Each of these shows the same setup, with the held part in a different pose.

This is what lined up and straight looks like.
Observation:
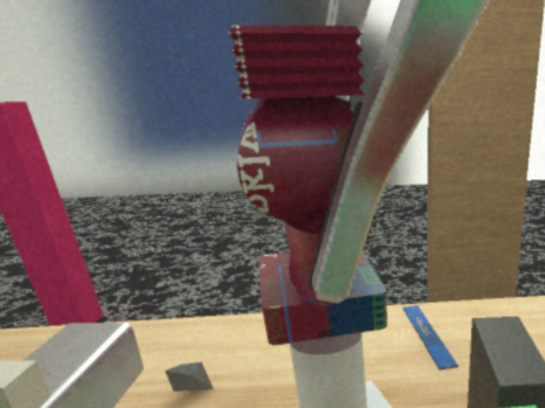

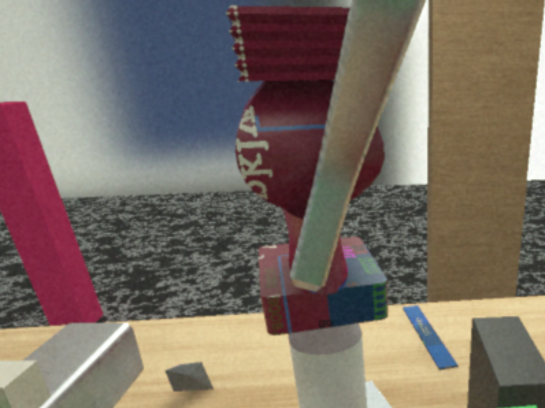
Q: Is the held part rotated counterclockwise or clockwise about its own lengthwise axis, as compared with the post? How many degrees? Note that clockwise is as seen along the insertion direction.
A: 0°
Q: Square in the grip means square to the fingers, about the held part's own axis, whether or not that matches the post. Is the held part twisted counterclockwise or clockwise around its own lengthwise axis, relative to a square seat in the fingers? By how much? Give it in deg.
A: 9° counterclockwise
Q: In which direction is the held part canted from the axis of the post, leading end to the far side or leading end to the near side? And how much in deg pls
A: 0°
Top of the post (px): (324, 329)
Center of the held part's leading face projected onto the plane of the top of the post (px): (325, 329)

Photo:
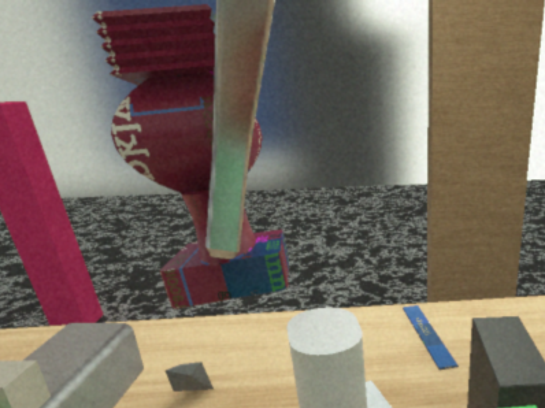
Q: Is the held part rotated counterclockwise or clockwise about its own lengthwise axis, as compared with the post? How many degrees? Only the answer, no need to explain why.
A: 3° clockwise
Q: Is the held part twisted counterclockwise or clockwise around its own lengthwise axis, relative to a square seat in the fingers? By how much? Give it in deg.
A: 6° clockwise
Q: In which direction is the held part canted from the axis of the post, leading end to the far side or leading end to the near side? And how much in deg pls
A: 7° to the near side
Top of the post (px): (324, 329)
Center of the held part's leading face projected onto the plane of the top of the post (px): (244, 313)

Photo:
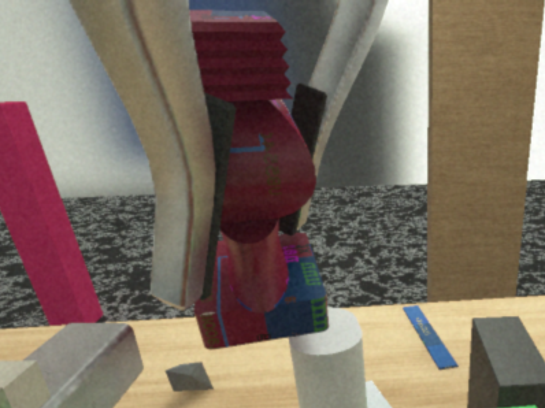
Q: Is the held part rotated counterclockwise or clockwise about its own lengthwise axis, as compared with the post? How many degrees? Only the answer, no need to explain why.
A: 2° counterclockwise
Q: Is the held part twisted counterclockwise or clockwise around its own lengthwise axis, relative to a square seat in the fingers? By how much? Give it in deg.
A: 30° counterclockwise
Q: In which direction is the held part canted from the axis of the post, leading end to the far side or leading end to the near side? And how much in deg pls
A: 8° to the far side
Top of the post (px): (324, 329)
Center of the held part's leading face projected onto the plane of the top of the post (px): (269, 333)

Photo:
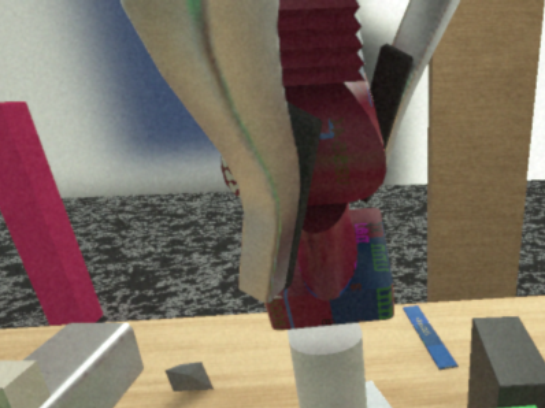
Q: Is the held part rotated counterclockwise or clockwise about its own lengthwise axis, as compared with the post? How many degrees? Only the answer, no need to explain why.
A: 9° clockwise
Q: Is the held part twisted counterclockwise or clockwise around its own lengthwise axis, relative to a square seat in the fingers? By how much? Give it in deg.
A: 29° counterclockwise
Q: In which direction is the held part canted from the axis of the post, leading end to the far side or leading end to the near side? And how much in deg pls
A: 14° to the far side
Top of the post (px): (324, 329)
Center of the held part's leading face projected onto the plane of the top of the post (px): (337, 330)

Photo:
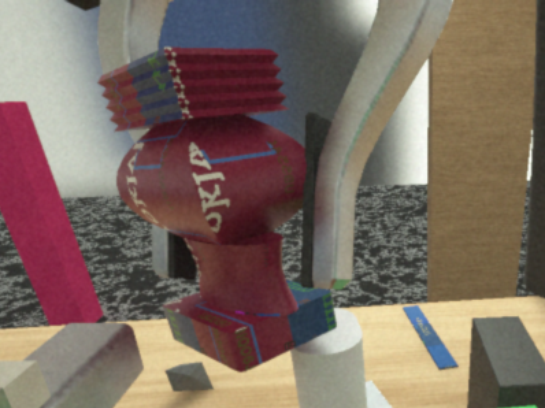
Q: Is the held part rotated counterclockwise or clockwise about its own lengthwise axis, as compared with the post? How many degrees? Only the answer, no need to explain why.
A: 32° counterclockwise
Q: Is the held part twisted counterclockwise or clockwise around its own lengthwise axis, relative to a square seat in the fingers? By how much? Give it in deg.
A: 15° clockwise
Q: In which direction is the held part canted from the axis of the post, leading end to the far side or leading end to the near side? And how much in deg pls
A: 6° to the near side
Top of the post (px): (324, 329)
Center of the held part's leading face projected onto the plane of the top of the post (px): (256, 340)

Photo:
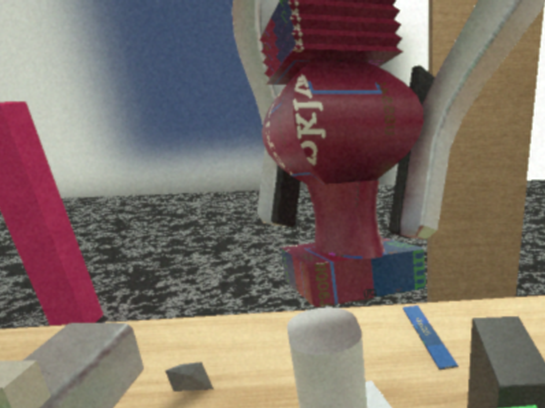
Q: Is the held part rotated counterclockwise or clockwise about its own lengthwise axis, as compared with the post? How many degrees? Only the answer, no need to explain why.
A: 9° counterclockwise
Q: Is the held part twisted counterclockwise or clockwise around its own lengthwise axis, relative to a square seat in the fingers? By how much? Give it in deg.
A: 30° clockwise
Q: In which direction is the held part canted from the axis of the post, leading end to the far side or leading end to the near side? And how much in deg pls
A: 11° to the near side
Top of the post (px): (324, 329)
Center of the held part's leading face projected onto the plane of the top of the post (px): (354, 324)

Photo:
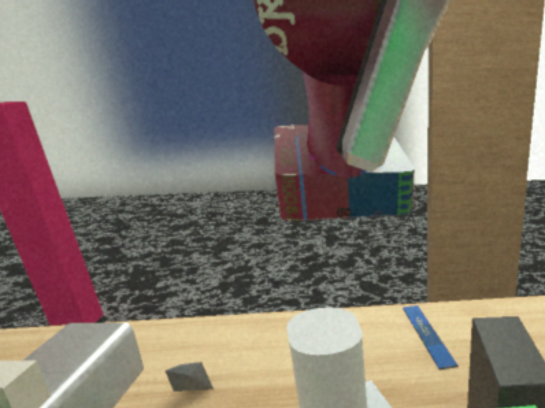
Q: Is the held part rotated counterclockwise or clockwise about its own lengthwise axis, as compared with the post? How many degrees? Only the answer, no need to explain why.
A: 4° clockwise
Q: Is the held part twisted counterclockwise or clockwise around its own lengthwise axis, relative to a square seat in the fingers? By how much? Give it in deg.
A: 4° clockwise
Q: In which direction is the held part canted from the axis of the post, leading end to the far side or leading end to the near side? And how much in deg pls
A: 9° to the far side
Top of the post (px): (324, 329)
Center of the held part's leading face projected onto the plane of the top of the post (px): (351, 323)
